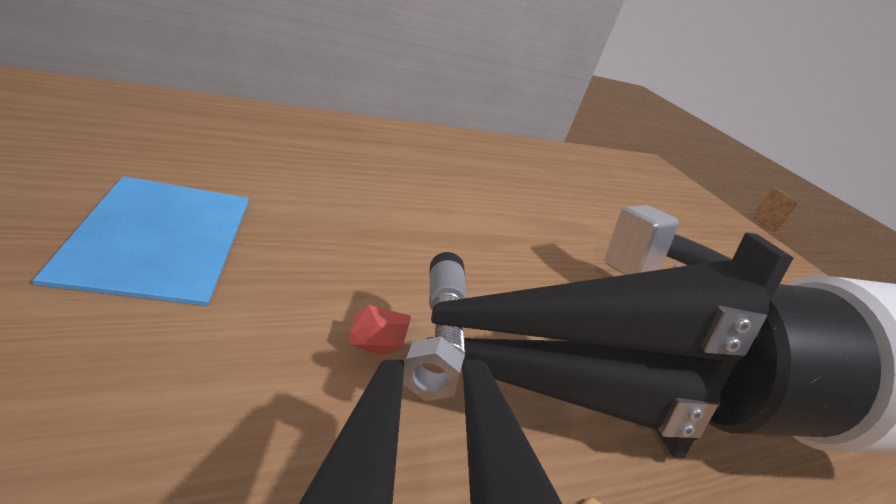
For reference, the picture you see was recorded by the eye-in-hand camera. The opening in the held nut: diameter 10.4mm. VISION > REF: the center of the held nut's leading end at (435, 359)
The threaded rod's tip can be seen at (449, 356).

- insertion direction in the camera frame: [-0.02, -0.44, 0.90]
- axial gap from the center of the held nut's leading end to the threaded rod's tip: 9 mm
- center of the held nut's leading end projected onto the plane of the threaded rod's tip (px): (436, 341)
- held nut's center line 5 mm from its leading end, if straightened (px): (435, 370)
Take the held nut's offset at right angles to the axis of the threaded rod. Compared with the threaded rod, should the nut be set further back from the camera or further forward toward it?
Further back
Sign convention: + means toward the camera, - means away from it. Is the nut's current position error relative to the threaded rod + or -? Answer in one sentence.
The error is +.
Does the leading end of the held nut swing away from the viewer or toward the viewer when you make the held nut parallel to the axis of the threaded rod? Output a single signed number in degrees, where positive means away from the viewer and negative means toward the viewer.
0
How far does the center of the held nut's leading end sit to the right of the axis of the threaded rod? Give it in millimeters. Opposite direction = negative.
-4
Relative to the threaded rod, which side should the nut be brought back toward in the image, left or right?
Right
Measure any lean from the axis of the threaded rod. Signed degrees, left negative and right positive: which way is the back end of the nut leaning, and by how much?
-11°
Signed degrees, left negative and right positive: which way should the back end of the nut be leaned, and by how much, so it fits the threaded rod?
+11°
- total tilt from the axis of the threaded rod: 11 degrees
